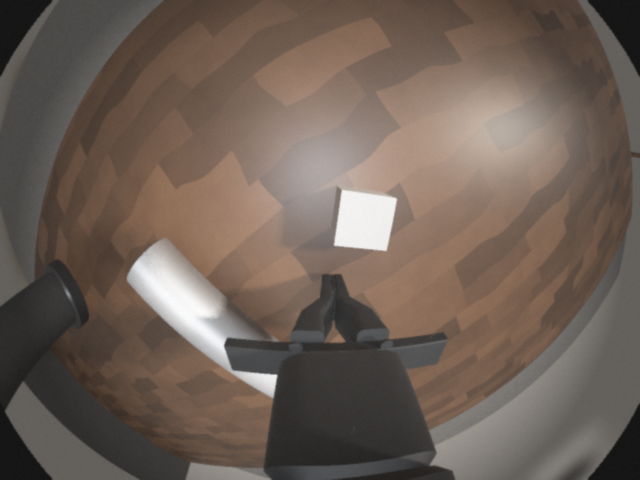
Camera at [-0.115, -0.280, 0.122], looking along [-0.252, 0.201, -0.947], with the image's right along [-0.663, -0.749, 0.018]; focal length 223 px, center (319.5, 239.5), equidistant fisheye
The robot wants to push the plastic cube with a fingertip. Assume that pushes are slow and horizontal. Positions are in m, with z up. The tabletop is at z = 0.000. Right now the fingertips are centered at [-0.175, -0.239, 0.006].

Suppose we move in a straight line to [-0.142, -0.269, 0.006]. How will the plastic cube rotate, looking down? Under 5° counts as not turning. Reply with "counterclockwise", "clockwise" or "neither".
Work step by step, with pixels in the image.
The push goes from [331, 289] to [333, 219].
In the image, it goes mostly up.
The center of mass is at [360, 215].
The push's line passes left of the center of mass.
Pushing up, left of the center of mass, turns it clockwise.
Answer: clockwise

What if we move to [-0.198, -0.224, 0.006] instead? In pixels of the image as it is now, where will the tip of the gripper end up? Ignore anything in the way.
[336, 323]

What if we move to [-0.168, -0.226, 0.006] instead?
[308, 295]

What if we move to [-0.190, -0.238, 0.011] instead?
[346, 311]
